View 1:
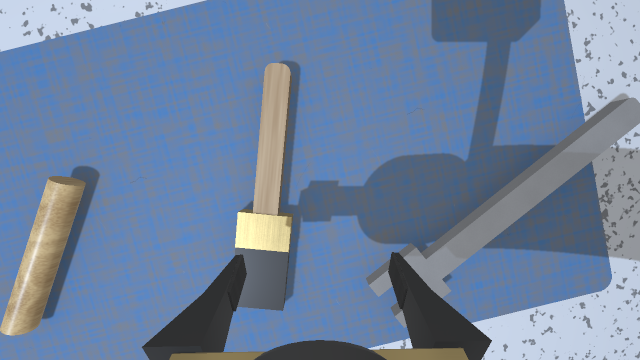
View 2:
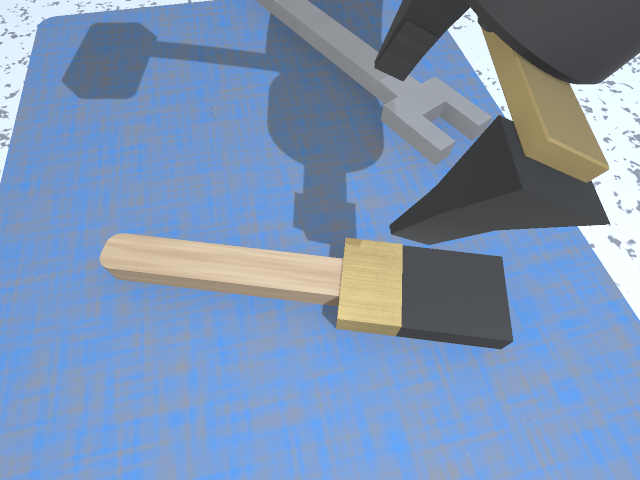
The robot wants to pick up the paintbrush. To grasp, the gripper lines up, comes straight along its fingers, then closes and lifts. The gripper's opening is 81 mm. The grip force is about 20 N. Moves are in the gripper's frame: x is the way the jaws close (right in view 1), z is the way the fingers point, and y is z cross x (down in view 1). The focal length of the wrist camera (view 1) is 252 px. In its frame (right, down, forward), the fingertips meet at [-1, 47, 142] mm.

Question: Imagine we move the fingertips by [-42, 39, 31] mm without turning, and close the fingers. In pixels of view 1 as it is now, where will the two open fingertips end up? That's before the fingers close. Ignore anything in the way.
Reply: [205, 271] and [315, 269]

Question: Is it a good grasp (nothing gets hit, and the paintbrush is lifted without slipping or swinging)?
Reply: Yes.

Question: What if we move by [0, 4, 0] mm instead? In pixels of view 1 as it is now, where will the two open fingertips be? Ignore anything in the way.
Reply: [246, 269] and [388, 267]

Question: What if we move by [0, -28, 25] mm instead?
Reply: [248, 196] and [384, 195]

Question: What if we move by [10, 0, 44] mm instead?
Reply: [274, 216] and [388, 214]

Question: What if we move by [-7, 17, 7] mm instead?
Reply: [240, 275] and [371, 273]

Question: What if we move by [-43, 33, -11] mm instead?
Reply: [174, 321] and [313, 318]

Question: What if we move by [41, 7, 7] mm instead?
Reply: [318, 262] and [452, 260]

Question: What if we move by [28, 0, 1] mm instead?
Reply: [296, 261] and [438, 259]

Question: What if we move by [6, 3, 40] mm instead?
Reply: [267, 223] and [382, 221]
